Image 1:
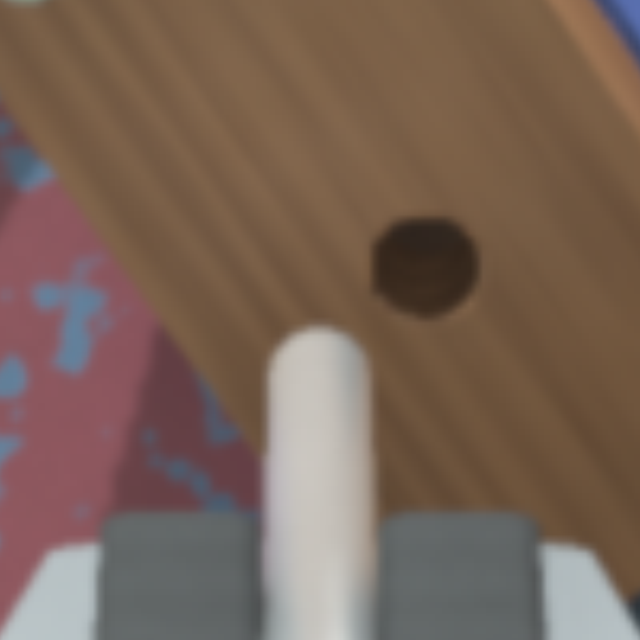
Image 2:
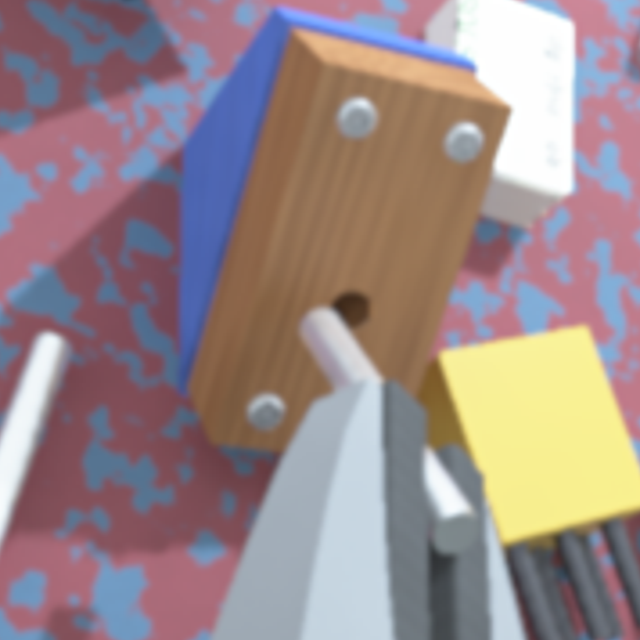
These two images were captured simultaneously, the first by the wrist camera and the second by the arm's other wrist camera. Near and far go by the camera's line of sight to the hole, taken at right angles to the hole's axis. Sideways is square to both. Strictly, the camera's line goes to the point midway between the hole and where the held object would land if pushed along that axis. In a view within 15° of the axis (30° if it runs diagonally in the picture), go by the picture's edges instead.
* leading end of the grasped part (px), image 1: [320, 376]
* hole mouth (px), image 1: [425, 269]
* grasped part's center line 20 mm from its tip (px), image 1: [320, 534]
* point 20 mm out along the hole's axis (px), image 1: [416, 412]
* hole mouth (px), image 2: [349, 311]
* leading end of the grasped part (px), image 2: [319, 327]
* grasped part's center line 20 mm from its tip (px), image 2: [376, 413]
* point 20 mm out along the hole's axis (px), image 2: [402, 387]
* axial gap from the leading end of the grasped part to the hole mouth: 6 mm
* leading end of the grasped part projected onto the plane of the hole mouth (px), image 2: [305, 304]
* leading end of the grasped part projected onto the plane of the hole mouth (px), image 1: [326, 332]

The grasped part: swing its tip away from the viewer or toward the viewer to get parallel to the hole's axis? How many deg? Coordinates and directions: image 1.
0°

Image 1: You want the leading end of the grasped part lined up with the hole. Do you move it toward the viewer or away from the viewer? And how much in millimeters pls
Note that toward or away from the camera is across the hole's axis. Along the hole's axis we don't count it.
4 mm toward

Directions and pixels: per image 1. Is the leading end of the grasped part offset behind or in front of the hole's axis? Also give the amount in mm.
4 mm behind

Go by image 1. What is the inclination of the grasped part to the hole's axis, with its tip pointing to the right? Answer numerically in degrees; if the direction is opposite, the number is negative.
-3

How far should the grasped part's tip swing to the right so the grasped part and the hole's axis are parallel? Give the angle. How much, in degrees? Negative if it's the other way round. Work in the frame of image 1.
3

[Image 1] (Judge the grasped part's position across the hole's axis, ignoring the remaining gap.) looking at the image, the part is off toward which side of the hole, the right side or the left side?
the left side

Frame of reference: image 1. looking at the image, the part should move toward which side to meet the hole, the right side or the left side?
the right side

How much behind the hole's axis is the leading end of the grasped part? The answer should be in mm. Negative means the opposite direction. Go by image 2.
-4

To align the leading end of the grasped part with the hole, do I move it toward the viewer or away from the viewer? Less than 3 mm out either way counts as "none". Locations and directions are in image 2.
away

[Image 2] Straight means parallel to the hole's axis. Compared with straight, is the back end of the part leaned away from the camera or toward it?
Away from the camera
